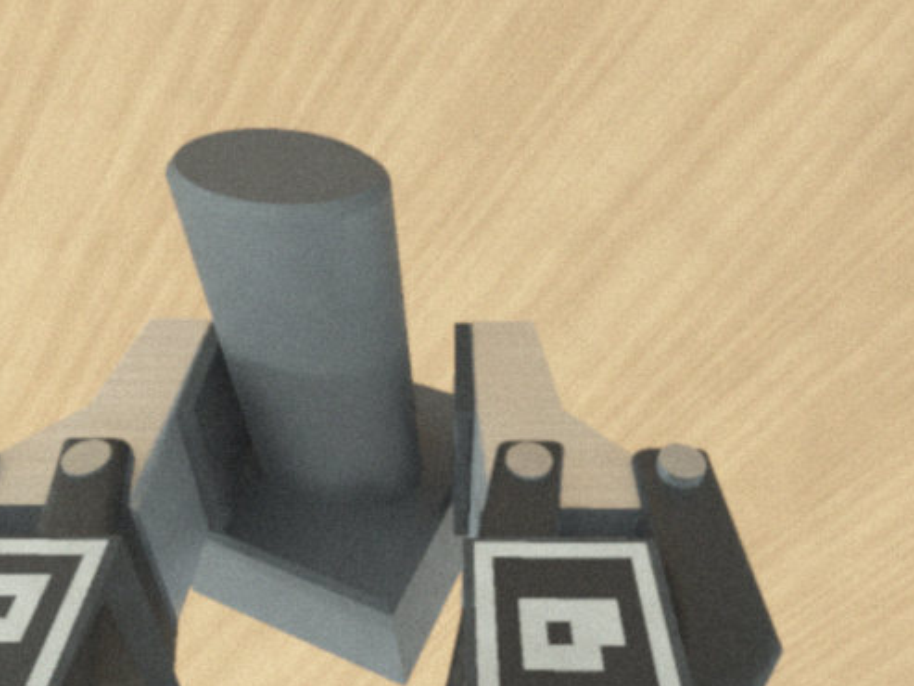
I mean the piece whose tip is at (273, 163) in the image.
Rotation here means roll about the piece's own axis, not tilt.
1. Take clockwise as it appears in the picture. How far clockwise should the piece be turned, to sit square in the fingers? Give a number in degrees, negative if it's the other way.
-24
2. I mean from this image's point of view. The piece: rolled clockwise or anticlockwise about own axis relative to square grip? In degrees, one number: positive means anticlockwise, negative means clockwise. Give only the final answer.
-24
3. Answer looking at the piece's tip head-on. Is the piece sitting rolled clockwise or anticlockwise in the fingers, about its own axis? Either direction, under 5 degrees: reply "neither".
Clockwise
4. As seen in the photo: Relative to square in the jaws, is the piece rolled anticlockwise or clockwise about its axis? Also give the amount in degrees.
24 degrees clockwise
